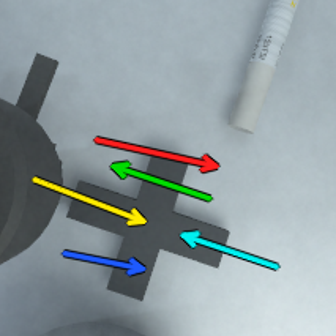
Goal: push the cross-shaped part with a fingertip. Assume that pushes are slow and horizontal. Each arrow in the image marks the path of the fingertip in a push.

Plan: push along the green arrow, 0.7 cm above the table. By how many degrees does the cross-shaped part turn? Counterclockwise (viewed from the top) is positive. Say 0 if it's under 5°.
44

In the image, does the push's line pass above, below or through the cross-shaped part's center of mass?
Above it

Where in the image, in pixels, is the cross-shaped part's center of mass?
(148, 223)

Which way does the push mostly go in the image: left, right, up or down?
left

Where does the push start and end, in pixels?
From (209, 198) to (113, 166)
